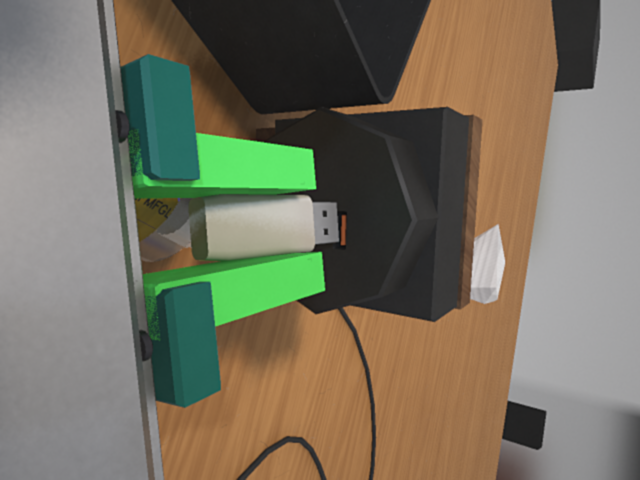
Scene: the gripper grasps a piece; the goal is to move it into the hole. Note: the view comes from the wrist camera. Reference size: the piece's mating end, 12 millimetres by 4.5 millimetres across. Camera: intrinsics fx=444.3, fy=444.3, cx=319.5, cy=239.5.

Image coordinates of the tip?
(332, 222)
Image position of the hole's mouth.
(339, 230)
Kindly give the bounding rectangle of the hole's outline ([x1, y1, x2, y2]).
[332, 210, 347, 250]
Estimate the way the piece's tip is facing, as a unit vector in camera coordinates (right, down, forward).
[0.69, -0.06, 0.72]
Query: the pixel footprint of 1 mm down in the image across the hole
3.1
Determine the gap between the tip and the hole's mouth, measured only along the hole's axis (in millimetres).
8.5
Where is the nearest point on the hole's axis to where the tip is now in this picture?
(325, 232)
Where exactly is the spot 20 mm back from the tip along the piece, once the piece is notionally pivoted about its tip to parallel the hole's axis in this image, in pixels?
(292, 226)
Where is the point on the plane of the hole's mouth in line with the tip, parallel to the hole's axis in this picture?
(346, 221)
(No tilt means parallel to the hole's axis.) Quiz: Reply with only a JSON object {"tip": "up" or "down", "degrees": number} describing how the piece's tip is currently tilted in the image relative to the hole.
{"tip": "down", "degrees": 2.2}
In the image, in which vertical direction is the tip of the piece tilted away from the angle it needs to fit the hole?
Down
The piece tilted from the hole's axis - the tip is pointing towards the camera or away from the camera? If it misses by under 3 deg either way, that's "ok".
Towards
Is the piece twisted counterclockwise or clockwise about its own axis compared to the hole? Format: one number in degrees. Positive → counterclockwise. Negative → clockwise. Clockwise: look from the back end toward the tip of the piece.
+8.0
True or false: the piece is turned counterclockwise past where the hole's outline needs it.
True
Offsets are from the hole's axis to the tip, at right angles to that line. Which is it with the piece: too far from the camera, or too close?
Too close to the camera, 3.0 mm.
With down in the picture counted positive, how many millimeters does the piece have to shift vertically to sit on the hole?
2.7 mm
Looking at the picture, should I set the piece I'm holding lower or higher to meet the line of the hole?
lower
